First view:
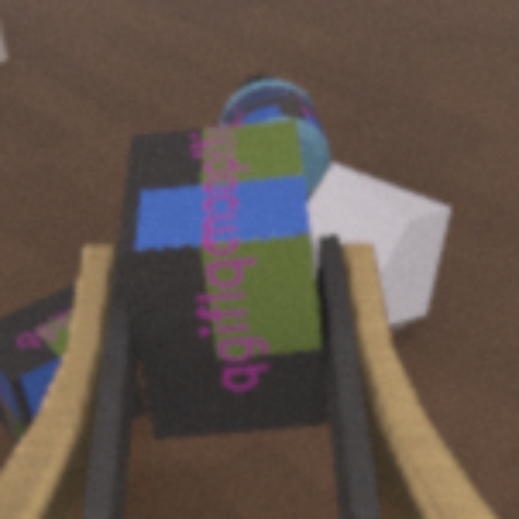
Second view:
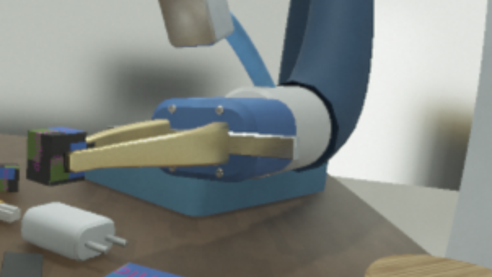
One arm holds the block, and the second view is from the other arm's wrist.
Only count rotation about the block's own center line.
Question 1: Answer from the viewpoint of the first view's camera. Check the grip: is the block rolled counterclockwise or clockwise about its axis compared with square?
counterclockwise
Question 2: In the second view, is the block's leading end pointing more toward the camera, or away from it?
toward
